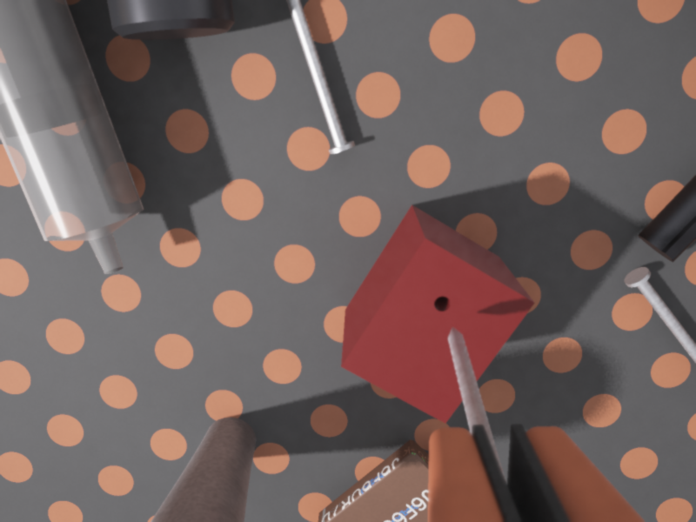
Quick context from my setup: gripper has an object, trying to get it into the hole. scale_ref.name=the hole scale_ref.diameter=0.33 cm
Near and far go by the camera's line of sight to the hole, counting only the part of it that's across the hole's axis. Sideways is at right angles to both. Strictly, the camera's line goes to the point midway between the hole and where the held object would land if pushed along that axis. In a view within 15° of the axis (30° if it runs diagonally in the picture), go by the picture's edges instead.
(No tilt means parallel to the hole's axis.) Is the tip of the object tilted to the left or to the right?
The tip is tilted to the right.
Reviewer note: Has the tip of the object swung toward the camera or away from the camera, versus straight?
The tip has swung 2° toward the camera.
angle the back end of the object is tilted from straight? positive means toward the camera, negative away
-2°
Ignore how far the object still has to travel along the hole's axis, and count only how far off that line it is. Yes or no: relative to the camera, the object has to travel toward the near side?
Yes
